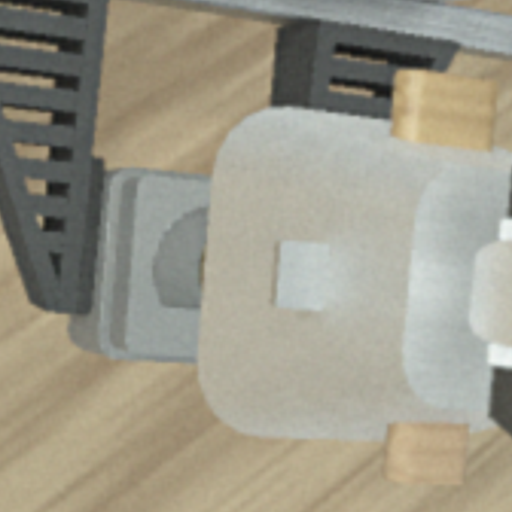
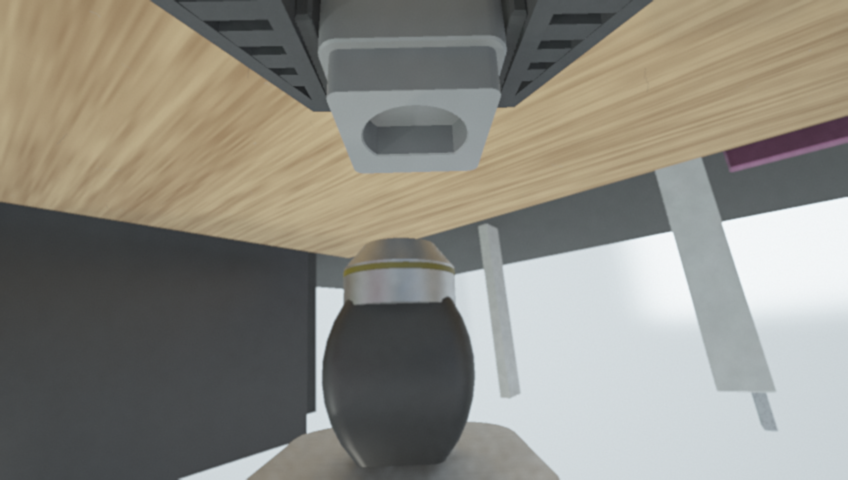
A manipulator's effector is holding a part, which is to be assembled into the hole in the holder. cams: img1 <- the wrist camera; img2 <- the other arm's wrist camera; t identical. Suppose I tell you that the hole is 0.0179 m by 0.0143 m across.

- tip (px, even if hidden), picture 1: [249, 271]
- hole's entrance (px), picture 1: [214, 270]
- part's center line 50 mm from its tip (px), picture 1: [461, 288]
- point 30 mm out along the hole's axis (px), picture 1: [307, 278]
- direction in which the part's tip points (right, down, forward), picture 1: [-0.37, -0.09, 0.92]
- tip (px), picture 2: [399, 247]
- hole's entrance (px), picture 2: [415, 139]
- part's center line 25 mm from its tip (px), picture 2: [401, 423]
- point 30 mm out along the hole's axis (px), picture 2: [420, 317]
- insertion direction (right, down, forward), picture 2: [-0.03, -0.96, 0.27]
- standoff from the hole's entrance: 0.0191 m
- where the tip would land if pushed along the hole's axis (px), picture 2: [397, 138]
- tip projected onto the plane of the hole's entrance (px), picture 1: [194, 267]

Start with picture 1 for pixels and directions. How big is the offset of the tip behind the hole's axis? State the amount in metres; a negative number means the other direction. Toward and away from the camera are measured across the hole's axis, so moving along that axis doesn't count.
-0.0030

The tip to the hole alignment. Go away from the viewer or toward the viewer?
away

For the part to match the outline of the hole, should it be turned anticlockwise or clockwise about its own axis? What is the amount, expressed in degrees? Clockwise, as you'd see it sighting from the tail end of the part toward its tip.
0.0°
